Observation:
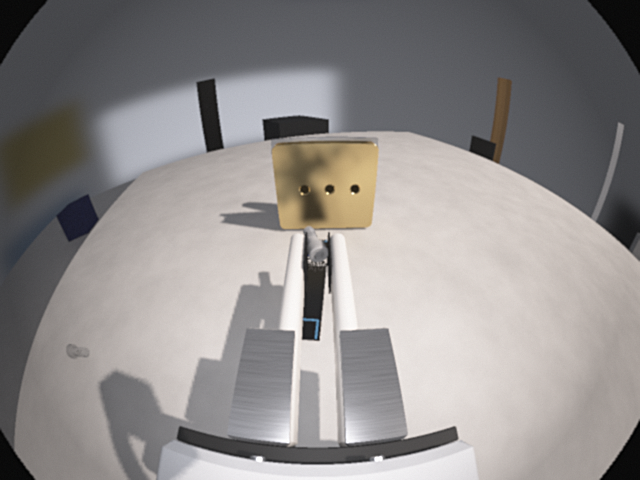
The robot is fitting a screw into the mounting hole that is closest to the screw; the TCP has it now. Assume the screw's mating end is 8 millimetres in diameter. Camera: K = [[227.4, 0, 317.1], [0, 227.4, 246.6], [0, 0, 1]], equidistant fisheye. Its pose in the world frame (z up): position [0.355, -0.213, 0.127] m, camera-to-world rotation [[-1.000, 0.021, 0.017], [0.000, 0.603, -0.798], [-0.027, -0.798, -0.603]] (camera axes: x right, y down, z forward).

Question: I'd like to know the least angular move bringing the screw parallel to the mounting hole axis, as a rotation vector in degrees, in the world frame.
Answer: [1, 0, -16]

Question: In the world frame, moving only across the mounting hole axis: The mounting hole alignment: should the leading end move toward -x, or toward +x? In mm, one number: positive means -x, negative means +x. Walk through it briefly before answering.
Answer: Move to the right ≈ -6.4 mm, along [-0.99, 0.00, -0.14]
Move away from the viewer ≈ 1.8 mm, along [0.14, 0.00, -0.99]
x: -6.4 × -0.99 + 1.8 × 0.14 = 6.6 mm
So: -6.6

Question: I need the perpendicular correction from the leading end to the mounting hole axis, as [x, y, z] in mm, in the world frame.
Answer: [6.6, 0.0, -0.9]

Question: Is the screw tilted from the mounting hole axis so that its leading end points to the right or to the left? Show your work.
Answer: Leading end at (308, 231)
20 mm back along its center line: (316, 247)
If it were straight, that would be at (307, 248)
The difference has a component of 8.6 px to the right
At about 1.59 px/mm, that's 8.6 / 1.59 = 5.4 mm
Its tail end leans asin(5.4 / 20) = 16° that way, so its leading end points to the left
So: Left
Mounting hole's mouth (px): (304, 190)
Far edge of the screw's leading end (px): (307, 235)
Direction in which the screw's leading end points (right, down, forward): [-0.27, -0.59, 0.76]
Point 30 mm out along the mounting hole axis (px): (302, 203)

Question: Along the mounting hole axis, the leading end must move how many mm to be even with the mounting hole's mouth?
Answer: Can't tell exactly at this size: roughly 58 to 82 mm. A closer look would settle it.
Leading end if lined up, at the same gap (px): (299, 232)
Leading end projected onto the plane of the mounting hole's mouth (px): (311, 189)
